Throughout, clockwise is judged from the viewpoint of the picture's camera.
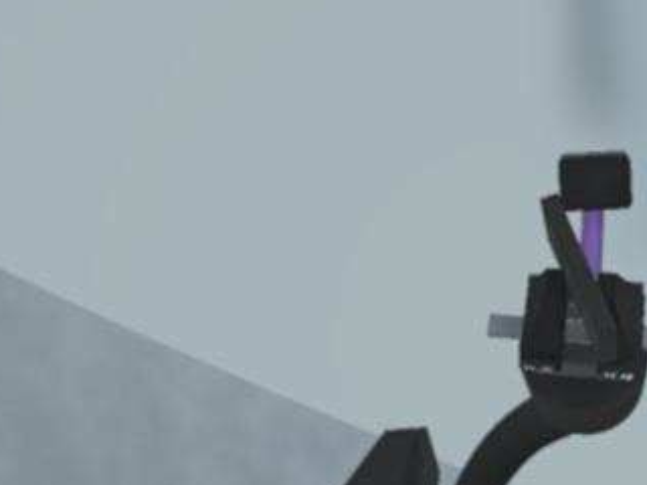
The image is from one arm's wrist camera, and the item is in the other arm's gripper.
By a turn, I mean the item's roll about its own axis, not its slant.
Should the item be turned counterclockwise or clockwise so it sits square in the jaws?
Clockwise

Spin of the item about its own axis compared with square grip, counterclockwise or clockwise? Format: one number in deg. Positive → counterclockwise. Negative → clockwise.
+27
